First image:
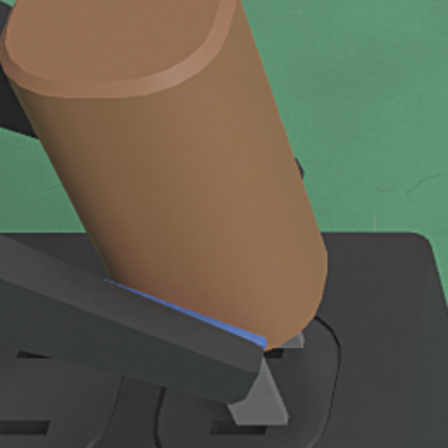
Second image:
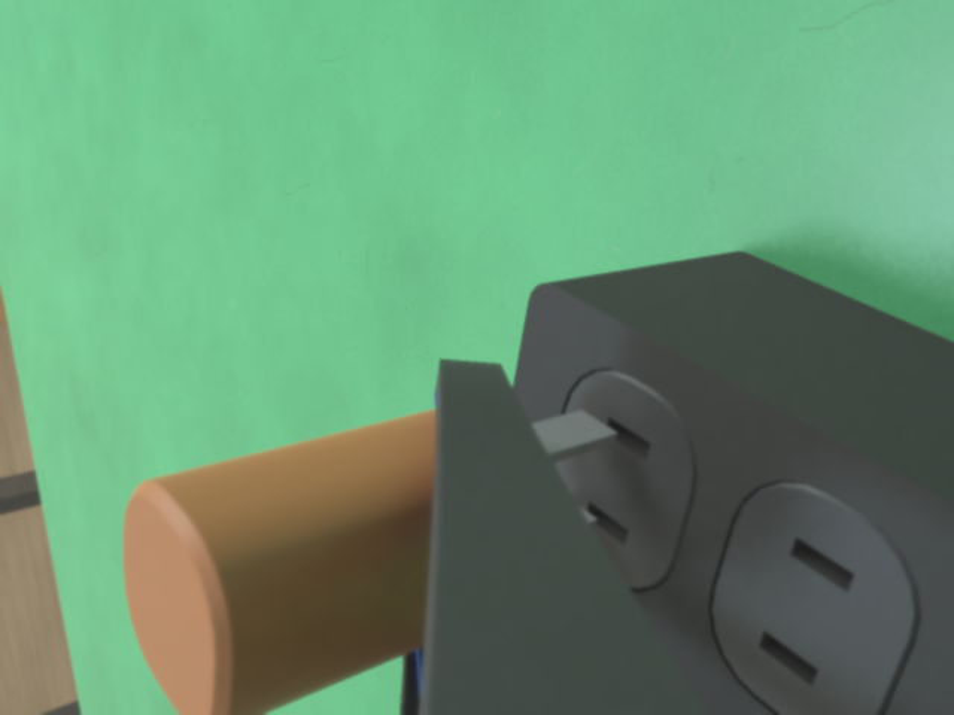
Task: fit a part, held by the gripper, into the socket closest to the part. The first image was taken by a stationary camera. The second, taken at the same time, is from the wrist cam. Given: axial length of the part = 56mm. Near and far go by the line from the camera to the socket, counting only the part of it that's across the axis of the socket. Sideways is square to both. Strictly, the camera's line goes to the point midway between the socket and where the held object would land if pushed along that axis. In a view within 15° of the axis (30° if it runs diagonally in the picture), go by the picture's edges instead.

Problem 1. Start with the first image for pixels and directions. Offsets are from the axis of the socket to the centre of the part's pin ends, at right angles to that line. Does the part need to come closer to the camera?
No.
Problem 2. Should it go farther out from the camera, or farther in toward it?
Farther out from the camera, 1.7 mm.
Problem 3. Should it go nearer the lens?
No
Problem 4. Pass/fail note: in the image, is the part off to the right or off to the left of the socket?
Off to the right
